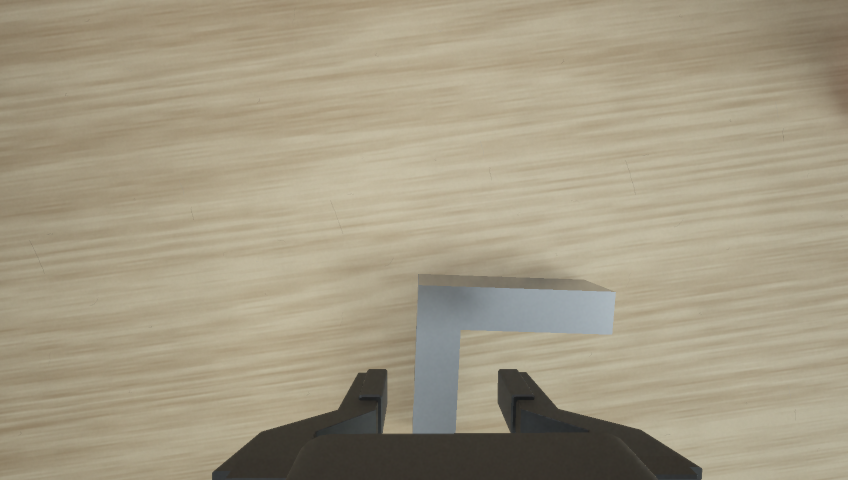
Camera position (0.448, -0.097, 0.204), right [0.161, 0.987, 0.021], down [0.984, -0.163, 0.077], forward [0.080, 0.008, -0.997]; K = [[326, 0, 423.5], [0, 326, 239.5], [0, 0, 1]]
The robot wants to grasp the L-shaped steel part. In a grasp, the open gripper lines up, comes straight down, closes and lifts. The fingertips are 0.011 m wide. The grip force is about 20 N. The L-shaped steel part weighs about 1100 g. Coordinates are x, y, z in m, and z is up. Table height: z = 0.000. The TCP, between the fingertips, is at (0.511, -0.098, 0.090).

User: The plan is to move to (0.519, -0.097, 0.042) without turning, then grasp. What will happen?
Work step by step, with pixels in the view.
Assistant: Open fingertips: (401, 352) and (479, 352)
Their height above the table: 0.042 m
Way in: clear.
Between the pads: nothing. They close 0.009 m short of it.
Answer: The fingers miss it, and close on air.
